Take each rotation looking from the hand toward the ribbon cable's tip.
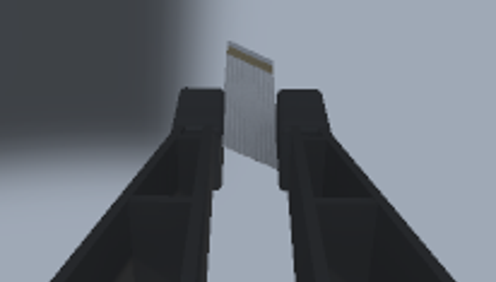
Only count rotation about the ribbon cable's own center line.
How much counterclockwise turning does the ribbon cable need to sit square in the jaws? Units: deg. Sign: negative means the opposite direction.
26
